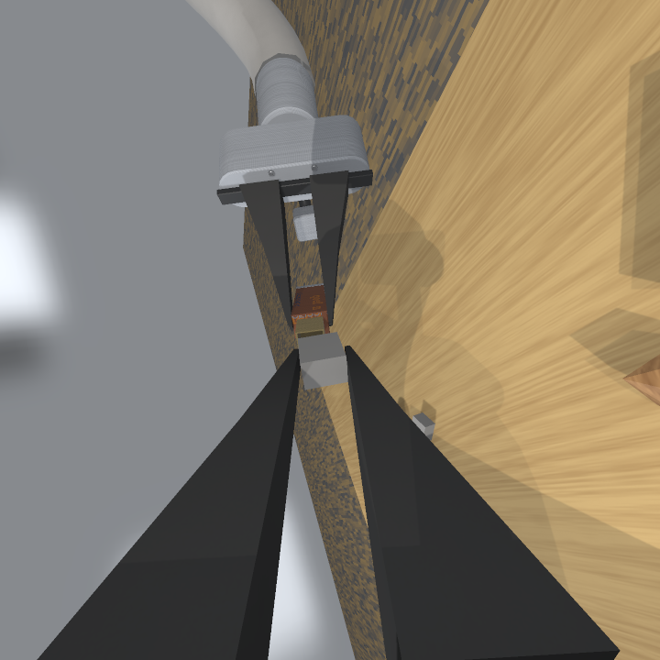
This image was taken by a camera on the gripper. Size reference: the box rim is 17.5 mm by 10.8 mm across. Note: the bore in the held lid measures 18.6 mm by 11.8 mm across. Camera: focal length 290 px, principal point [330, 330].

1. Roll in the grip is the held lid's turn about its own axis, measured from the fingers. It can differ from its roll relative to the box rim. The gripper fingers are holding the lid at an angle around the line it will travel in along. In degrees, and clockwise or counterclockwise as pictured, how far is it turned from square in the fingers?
4 degrees, counterclockwise
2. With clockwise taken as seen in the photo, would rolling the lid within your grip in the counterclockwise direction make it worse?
Yes
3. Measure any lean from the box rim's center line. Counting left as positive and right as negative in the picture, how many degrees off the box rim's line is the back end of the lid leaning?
-5°
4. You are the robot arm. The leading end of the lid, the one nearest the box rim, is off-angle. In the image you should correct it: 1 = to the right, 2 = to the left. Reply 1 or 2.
1
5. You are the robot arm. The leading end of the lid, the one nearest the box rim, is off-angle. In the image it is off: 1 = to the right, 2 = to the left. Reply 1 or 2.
2
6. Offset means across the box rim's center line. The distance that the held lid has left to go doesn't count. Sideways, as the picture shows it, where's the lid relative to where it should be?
Too far right
